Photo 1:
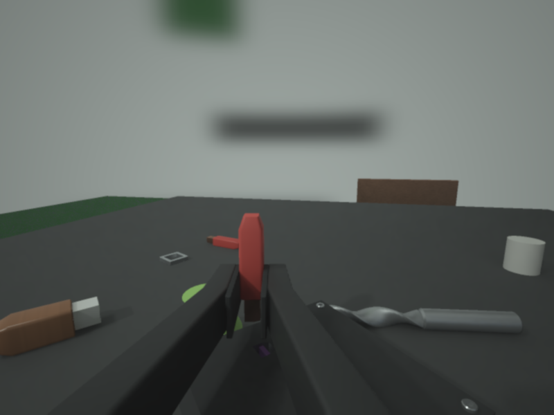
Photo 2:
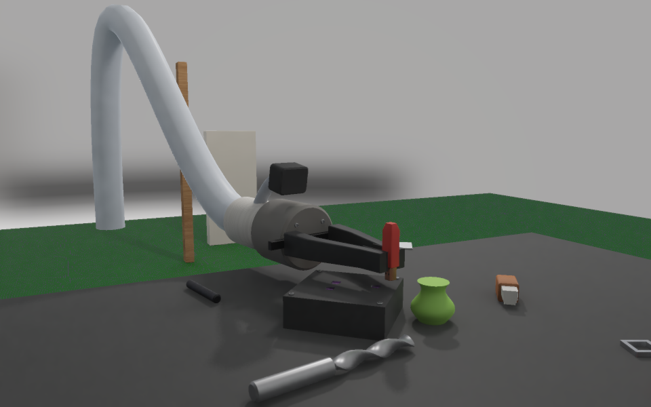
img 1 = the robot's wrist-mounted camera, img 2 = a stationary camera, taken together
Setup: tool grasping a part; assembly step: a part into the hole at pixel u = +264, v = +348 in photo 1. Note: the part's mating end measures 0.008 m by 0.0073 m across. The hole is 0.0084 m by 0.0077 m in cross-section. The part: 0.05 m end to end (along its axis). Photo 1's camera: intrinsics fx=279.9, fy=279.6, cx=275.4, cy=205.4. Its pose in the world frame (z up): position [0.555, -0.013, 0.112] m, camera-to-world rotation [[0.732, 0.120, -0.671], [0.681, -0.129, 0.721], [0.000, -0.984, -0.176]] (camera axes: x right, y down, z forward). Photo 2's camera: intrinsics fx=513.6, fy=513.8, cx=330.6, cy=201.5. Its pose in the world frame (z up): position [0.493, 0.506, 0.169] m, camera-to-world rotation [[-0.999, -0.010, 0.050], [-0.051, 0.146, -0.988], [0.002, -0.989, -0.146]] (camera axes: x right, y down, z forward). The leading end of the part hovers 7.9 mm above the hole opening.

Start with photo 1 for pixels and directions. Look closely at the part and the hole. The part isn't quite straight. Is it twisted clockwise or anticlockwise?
clockwise
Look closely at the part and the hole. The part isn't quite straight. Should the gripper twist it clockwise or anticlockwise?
anticlockwise
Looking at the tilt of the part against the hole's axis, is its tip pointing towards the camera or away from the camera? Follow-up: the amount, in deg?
0°
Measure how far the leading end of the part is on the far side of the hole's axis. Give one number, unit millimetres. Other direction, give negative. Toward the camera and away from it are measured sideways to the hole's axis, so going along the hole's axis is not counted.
12.0
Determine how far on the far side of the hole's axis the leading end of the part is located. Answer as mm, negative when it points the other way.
12.0
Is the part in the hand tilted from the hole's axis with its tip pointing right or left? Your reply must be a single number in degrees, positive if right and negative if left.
0
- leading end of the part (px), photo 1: (253, 317)
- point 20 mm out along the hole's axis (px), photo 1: (264, 307)
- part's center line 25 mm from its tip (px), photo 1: (252, 268)
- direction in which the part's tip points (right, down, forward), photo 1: [0.00, 0.98, 0.18]
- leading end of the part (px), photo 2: (390, 279)
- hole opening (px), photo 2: (375, 286)
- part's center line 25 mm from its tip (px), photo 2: (390, 251)
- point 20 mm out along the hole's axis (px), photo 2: (376, 264)
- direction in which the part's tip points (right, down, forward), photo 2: [0.00, 0.99, 0.15]
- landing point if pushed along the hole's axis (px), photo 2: (389, 288)
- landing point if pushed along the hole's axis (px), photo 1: (253, 332)
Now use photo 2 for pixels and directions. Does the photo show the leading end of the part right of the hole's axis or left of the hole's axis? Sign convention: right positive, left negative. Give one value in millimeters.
12.5
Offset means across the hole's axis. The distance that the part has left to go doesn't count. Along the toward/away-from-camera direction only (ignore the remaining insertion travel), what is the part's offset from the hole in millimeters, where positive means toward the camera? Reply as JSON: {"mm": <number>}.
{"mm": 3.9}
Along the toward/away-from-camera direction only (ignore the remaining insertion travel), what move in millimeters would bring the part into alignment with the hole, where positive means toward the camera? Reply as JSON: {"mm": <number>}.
{"mm": -3.9}
